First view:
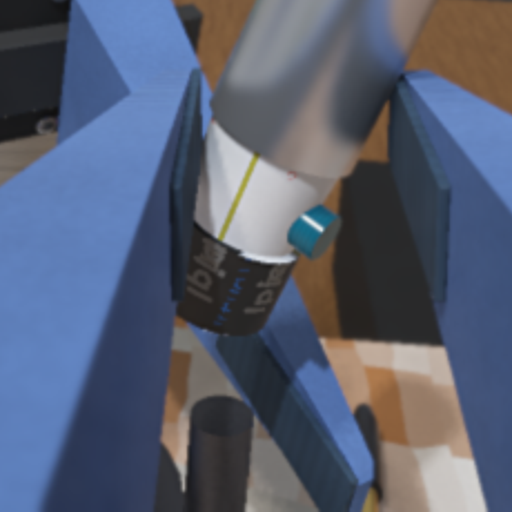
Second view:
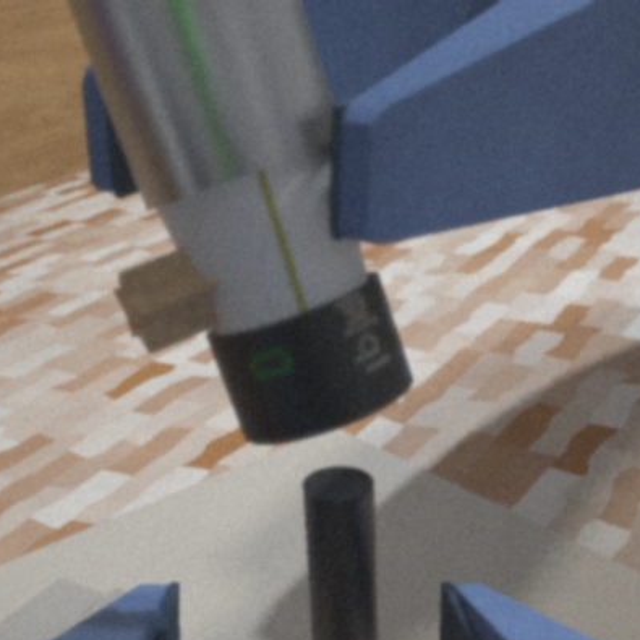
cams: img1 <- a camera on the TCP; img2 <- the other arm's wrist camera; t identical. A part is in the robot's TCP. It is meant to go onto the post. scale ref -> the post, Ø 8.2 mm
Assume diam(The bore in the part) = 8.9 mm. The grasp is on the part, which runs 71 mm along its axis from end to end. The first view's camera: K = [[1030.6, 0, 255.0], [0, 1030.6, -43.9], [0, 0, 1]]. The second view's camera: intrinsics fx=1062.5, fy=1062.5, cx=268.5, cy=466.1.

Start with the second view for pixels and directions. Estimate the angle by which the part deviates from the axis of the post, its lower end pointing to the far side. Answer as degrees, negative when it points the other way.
-11
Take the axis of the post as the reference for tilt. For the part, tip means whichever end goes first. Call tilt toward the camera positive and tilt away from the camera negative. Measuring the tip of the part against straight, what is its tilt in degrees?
+11°
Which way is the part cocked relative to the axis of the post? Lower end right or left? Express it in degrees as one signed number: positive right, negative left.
16
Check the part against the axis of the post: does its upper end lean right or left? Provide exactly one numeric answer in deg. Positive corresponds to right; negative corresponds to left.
-16
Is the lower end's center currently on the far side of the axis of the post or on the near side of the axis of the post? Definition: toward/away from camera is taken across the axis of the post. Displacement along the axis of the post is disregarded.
near side
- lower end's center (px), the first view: [204, 291]
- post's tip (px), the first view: [221, 415]
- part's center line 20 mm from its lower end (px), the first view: [266, 162]
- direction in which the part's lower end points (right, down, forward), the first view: [-0.41, 0.89, 0.20]
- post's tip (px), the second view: [338, 483]
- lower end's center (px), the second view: [328, 409]
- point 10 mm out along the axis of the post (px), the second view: [334, 403]
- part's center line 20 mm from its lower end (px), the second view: [261, 220]
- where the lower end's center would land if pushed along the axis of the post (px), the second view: [334, 519]
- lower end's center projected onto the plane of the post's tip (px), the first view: [197, 379]
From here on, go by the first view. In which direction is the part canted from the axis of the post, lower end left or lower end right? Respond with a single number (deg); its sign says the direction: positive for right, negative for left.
-20
